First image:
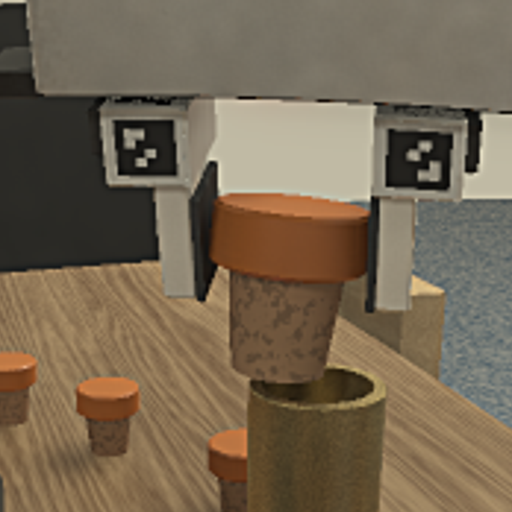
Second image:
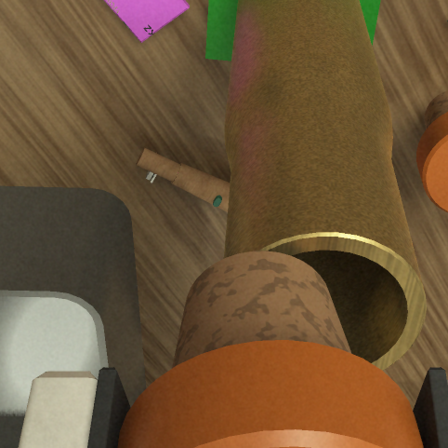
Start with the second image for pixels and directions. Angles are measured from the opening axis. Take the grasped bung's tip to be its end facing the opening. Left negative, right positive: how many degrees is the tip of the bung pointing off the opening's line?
-4°

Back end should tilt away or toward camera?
away

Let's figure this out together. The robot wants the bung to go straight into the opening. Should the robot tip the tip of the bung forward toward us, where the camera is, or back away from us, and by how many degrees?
Forward toward us, 2 degrees.

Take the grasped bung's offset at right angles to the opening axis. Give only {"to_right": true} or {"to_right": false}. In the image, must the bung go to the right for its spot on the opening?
{"to_right": true}

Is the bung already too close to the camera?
Yes

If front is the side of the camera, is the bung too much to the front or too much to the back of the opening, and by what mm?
Too much to the front, 3.4 mm.
